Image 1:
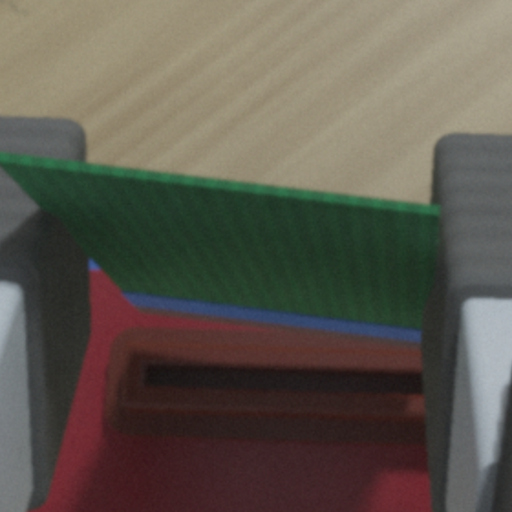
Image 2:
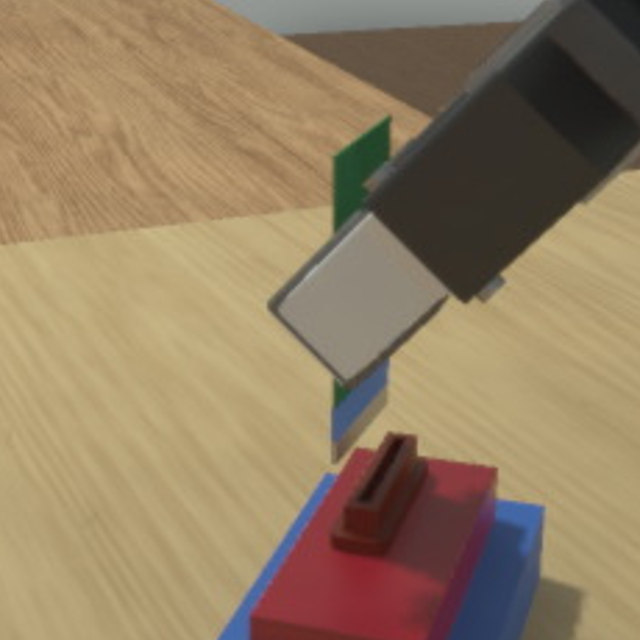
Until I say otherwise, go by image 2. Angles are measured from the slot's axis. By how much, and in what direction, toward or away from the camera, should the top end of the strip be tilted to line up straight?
2° away from the camera
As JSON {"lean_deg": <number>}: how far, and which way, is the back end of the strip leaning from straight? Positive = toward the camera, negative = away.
{"lean_deg": 2}
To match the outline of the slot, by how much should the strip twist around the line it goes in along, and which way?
Anticlockwise, 6°.
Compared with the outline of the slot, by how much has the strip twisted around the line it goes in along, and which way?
Clockwise, 6°.
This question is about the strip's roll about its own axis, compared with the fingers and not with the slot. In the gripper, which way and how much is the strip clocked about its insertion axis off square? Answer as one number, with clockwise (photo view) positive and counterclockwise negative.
6°
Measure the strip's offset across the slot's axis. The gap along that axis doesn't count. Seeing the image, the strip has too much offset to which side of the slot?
The left
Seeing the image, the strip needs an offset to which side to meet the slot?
The right
